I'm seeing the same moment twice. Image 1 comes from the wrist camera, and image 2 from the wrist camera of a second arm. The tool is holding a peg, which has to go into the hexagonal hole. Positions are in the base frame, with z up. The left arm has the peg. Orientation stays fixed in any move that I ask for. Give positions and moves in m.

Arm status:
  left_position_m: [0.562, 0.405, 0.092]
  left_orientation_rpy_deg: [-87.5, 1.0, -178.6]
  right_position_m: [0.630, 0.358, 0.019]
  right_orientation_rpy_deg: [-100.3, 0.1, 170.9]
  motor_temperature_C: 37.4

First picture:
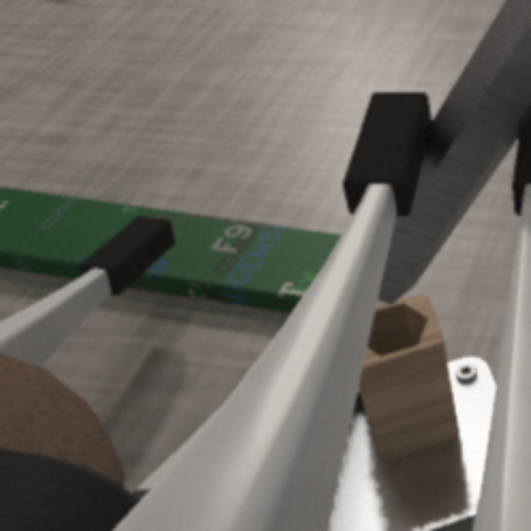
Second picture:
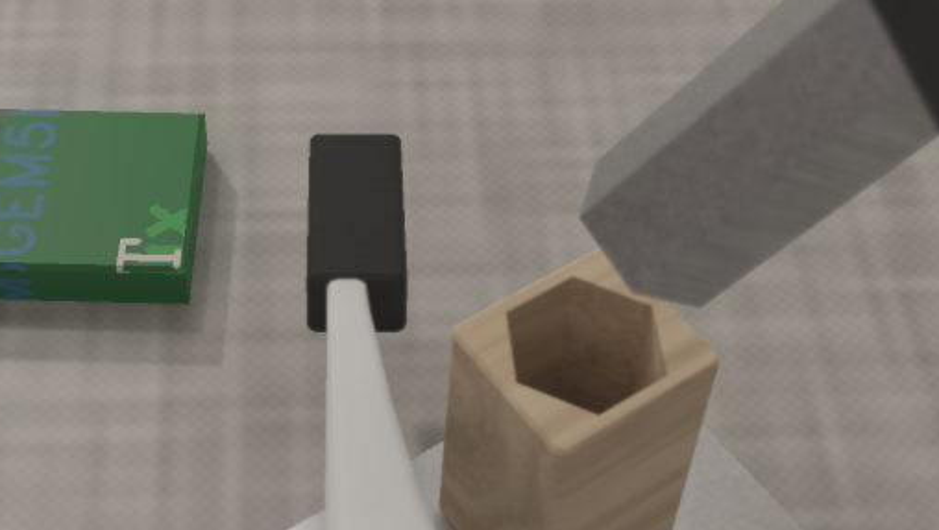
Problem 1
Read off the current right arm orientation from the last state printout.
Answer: [-100.3, 0.1, 170.9]
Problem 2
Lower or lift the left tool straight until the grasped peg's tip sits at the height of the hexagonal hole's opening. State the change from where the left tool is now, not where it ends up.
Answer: [0.000, 0.000, -0.020]
